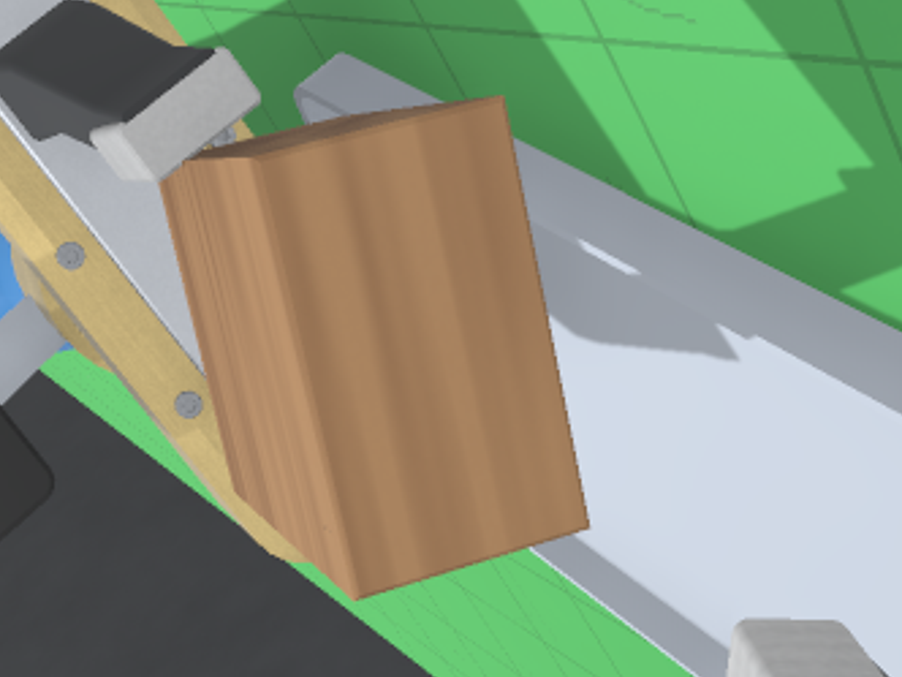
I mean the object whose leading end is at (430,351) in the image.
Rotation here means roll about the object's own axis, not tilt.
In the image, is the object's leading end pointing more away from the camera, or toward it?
toward
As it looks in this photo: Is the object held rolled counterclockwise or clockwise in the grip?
clockwise
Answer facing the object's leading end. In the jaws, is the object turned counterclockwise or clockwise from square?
clockwise
